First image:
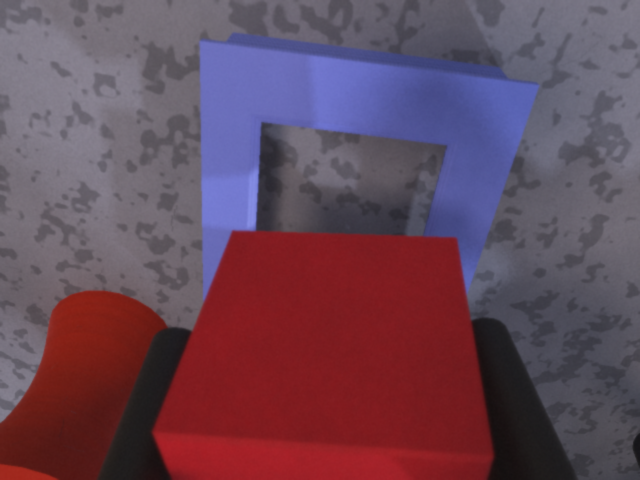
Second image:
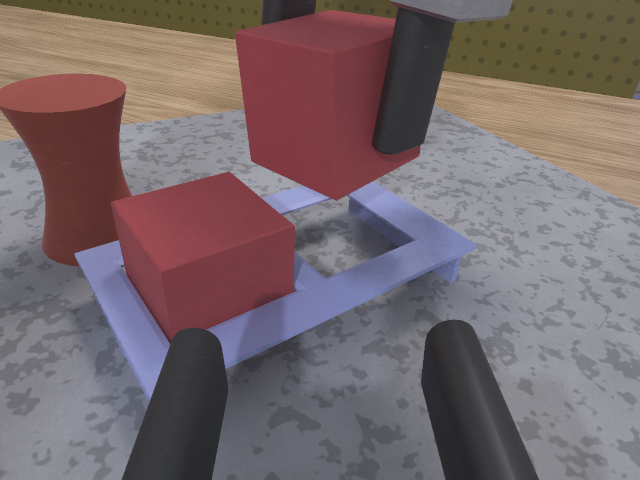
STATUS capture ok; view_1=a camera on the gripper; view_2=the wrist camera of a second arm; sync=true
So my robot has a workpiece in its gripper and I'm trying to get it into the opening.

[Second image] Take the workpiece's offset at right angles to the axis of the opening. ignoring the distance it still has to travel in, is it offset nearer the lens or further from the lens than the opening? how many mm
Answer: nearer the lens, 3.8 mm
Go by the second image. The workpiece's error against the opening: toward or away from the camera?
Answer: Toward
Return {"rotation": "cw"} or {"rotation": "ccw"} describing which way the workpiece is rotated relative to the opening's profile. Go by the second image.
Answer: {"rotation": "ccw"}
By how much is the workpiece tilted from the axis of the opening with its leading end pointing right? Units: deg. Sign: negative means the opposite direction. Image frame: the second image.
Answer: +5
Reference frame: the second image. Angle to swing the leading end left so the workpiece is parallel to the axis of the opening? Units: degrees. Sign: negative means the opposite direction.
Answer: +5
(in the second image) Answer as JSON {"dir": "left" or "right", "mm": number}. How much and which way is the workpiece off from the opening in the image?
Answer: {"dir": "left", "mm": 2.6}
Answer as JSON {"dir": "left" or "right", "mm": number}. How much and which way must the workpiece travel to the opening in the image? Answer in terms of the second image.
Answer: {"dir": "right", "mm": 2.6}
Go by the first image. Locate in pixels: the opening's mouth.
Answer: [342, 215]
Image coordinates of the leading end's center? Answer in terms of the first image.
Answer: [343, 311]
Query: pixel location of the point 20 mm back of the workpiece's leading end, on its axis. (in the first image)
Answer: [336, 393]
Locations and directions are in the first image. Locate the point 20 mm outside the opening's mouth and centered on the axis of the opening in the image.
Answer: [341, 264]
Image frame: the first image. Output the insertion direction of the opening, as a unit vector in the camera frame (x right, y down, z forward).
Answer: [0.04, -0.55, 0.83]
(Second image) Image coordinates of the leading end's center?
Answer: [334, 160]
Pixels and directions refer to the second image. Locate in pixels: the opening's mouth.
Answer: [337, 227]
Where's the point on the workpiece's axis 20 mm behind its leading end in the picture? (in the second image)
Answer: [333, 102]
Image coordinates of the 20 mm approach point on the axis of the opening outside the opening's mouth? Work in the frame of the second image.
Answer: [340, 181]
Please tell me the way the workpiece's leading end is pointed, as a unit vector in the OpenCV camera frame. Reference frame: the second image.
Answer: [0.04, 0.82, 0.57]
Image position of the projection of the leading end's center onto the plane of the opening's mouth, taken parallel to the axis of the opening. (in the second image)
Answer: [329, 232]
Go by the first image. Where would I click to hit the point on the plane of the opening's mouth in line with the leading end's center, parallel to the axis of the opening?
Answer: [344, 231]
